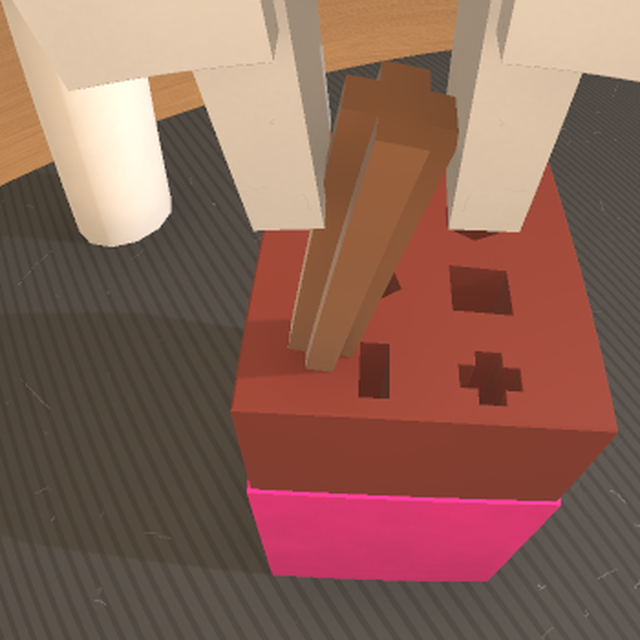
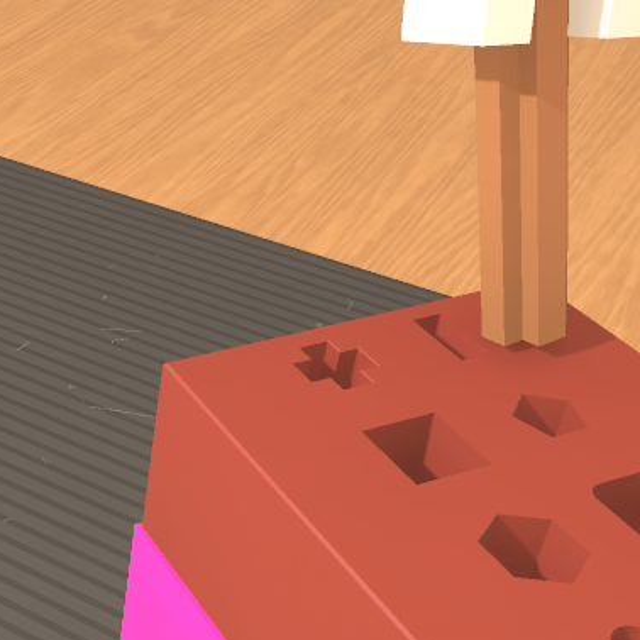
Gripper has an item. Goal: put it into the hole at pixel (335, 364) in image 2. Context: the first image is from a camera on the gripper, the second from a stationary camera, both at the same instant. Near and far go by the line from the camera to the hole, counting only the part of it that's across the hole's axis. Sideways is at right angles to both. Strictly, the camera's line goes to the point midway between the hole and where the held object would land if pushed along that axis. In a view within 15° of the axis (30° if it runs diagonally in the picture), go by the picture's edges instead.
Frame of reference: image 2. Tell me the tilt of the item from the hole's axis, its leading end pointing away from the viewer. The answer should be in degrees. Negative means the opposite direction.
-4
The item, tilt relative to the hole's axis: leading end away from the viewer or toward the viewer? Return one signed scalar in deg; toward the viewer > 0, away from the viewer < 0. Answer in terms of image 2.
4
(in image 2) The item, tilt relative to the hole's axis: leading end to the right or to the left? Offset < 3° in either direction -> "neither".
right
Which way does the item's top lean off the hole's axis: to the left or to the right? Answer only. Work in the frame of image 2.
left
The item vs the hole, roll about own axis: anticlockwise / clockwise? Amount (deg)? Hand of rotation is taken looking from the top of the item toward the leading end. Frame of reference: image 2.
0°
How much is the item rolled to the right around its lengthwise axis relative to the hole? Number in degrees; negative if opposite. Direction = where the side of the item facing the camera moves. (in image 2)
0
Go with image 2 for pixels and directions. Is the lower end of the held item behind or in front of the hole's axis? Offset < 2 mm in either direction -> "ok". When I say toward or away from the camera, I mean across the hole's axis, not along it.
behind
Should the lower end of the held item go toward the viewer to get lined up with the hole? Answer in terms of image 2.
yes
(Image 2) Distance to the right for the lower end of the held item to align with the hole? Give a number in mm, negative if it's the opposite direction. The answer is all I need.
-34.2
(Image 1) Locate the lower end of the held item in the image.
x=321, y=340
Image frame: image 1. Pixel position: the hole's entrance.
x=490, y=377
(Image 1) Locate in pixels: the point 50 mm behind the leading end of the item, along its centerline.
x=359, y=228
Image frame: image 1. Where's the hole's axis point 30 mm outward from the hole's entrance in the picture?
x=524, y=298
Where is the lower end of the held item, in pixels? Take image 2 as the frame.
x=524, y=329
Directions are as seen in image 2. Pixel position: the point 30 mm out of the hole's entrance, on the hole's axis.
x=364, y=238
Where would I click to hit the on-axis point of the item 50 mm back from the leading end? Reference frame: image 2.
x=521, y=101
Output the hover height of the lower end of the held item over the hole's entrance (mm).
2.5 mm
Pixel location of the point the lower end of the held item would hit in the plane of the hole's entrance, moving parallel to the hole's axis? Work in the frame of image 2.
x=521, y=339
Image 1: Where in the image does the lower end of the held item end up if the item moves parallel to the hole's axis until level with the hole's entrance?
x=321, y=346
